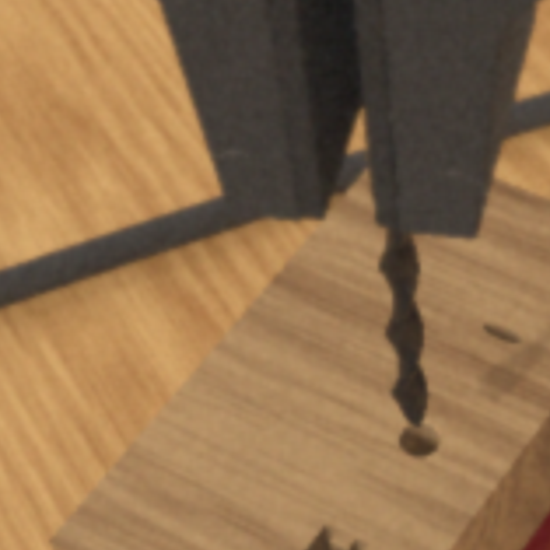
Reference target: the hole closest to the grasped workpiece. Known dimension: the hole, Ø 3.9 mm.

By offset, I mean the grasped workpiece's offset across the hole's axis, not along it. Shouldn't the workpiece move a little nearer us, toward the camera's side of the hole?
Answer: No

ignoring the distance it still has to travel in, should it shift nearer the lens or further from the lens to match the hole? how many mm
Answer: further from the lens, 2.3 mm

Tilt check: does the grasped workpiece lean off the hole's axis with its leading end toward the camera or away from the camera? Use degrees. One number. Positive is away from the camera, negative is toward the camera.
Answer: 4

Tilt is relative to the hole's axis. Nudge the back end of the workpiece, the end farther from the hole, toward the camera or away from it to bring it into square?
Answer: Away from it

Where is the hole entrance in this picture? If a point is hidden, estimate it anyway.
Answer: [420, 439]

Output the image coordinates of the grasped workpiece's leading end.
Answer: [410, 413]

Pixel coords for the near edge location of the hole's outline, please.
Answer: [421, 455]

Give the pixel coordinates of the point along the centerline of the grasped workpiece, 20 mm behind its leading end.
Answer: [398, 262]

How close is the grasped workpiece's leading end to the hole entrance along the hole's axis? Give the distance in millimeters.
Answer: 6.6 mm
